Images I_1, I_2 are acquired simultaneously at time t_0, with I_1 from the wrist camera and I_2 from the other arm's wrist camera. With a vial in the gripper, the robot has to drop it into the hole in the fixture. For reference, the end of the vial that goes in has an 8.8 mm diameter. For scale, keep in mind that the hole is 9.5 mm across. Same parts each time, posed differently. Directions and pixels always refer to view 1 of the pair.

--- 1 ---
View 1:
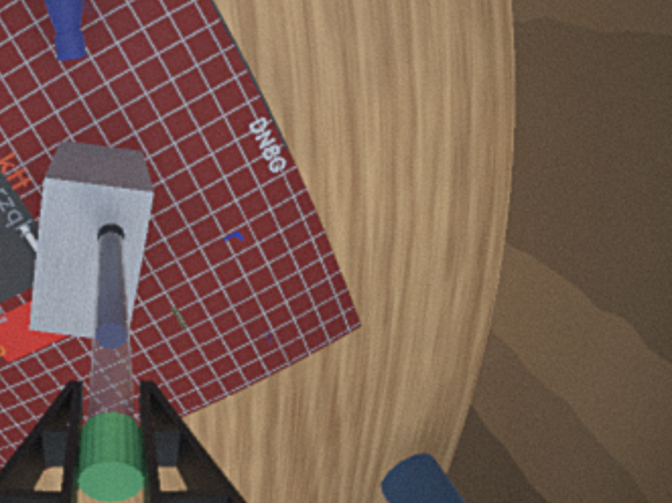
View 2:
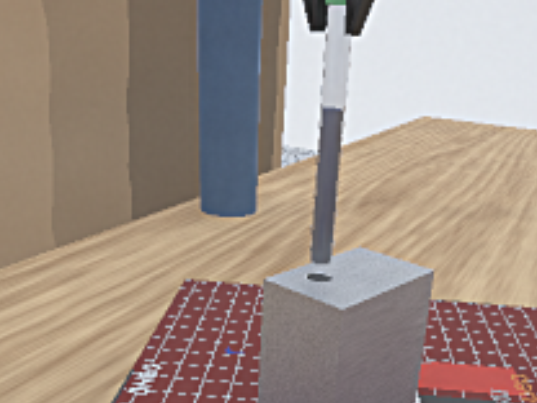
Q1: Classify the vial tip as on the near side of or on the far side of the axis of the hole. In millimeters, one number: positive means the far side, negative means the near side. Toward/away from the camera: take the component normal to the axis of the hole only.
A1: 0.0
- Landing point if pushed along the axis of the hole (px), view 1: (111, 236)

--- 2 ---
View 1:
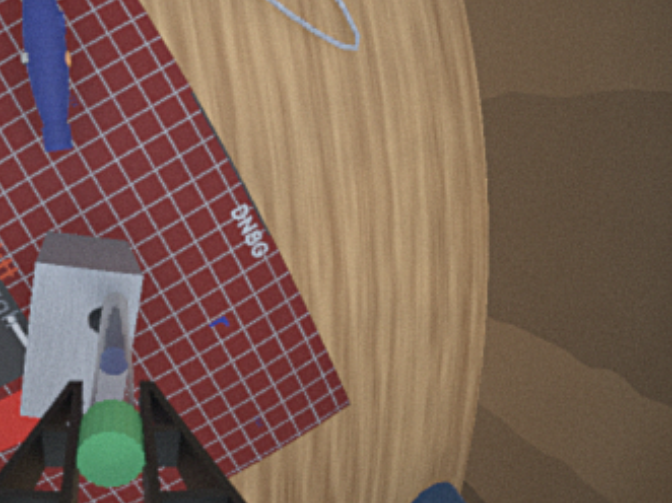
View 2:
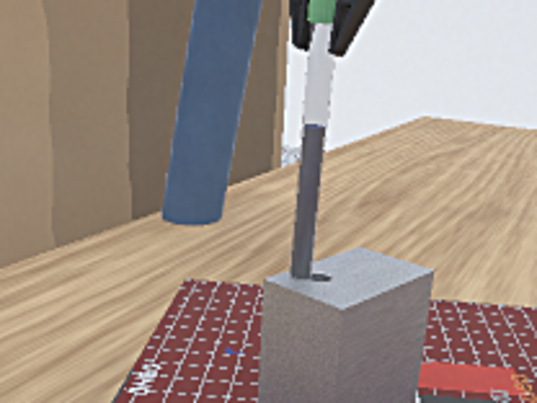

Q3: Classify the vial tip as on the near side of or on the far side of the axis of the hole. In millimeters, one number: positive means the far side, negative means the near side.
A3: -5.6
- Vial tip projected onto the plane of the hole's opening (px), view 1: (115, 303)

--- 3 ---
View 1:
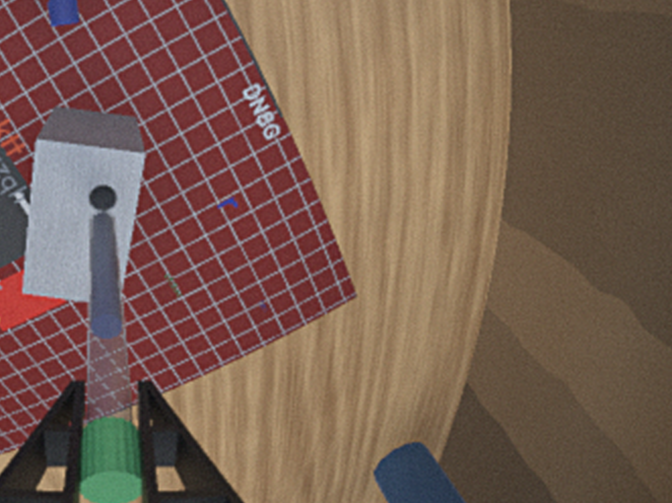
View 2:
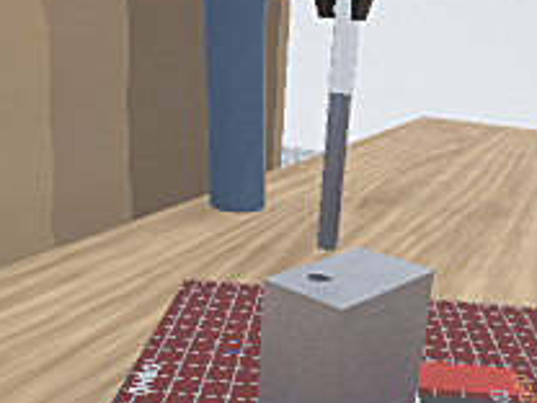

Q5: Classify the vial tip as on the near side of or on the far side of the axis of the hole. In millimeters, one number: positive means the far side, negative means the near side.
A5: +3.8
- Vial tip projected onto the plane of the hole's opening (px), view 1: (103, 208)

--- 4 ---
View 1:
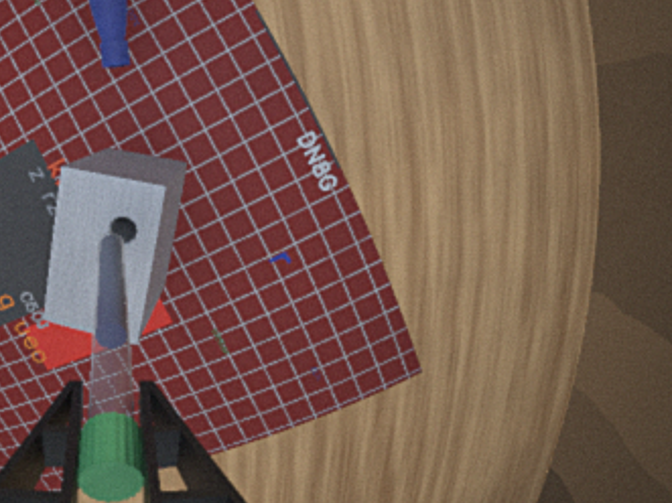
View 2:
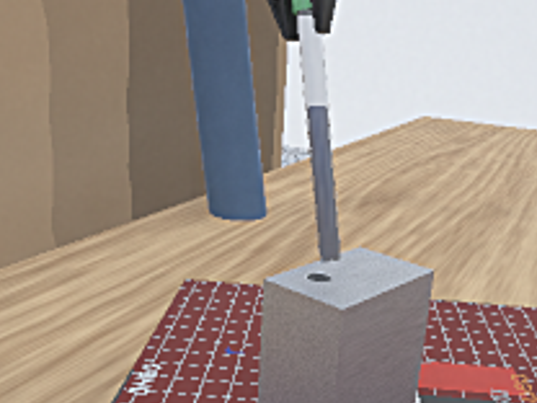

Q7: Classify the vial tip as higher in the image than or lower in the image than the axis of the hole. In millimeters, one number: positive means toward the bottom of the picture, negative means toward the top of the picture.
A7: +3.0
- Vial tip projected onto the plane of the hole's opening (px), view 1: (115, 238)

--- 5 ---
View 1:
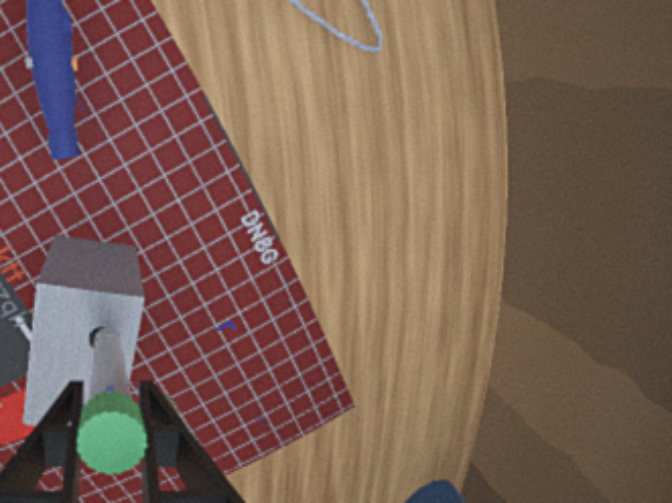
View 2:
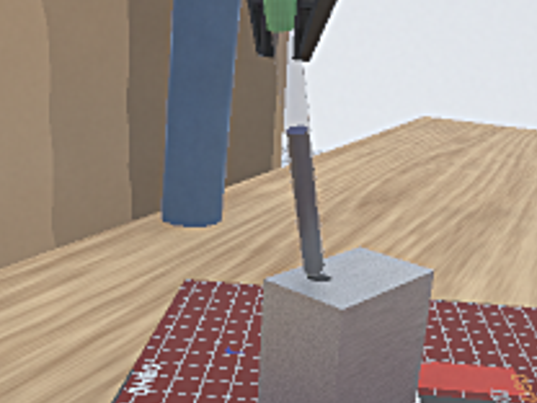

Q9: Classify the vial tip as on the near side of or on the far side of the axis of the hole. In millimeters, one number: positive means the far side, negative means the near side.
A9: -1.4
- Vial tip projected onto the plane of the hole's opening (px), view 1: (107, 335)
